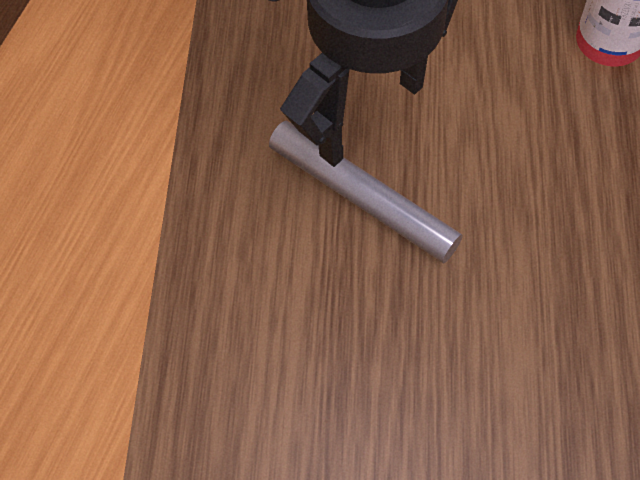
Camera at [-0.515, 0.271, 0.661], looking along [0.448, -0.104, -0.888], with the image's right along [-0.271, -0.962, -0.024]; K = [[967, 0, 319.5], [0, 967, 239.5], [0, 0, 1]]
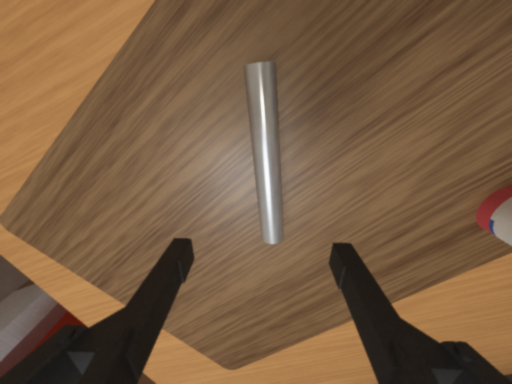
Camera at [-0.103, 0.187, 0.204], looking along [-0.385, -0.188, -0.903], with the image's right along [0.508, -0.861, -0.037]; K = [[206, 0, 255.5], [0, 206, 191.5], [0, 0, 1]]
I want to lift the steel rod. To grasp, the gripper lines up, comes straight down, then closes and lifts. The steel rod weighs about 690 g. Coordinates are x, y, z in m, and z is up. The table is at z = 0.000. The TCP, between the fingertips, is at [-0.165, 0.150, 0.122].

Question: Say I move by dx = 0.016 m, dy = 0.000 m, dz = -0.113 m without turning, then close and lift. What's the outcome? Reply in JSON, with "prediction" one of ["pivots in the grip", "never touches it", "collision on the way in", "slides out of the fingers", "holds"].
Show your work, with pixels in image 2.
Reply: Open fingertips: [235, 160] and [306, 161]
Their height above the table: 0.009 m
Way in: clear.
The fingers overlap it by 0.017 m from their tips.
Width at the pads: 0.026 m
Once gripped, the pads press on it about 5° from head-on.
Weight: about 690 g
Center of mass: [267, 165], 0.004 m horizontally from the middle of where it's gripped
The pads can hold that.
Answer: {"prediction": "holds"}
